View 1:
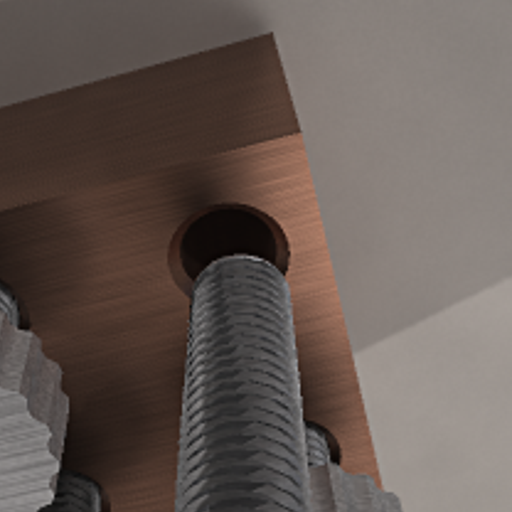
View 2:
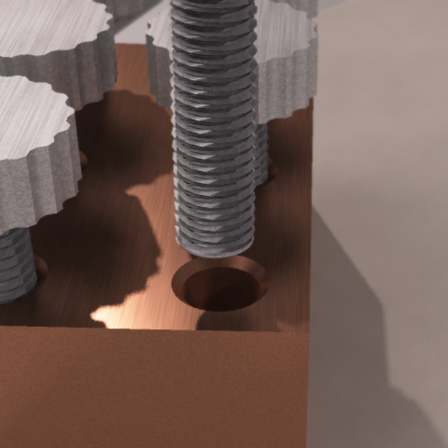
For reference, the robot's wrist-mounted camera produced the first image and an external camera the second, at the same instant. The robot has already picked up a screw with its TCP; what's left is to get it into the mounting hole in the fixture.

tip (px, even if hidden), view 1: (240, 296)
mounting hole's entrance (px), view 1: (228, 257)
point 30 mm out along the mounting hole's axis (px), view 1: (238, 363)
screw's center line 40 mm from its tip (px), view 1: (242, 470)
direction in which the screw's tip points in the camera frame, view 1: [0.05, -0.52, 0.86]
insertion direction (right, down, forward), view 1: [0.01, -0.52, 0.86]
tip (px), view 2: (215, 239)
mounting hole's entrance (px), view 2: (220, 281)
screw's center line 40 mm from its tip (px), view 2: (213, 50)
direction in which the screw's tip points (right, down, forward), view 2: [-0.06, 0.83, 0.55]
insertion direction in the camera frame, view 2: [-0.05, 0.81, 0.59]
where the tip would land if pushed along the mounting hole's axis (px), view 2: (216, 285)
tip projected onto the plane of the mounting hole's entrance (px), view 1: (236, 259)
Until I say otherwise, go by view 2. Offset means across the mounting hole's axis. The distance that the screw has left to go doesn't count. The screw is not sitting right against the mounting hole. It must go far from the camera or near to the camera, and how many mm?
Far from the camera, by 1.1 mm.
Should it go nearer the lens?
No
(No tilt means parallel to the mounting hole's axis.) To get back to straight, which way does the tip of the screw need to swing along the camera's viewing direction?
Away from the camera
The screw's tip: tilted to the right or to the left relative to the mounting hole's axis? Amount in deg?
left, 1 degree
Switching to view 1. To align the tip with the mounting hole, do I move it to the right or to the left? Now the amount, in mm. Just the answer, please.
left, 1.3 mm
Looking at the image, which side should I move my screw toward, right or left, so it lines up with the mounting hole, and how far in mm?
Left, 1.3 mm
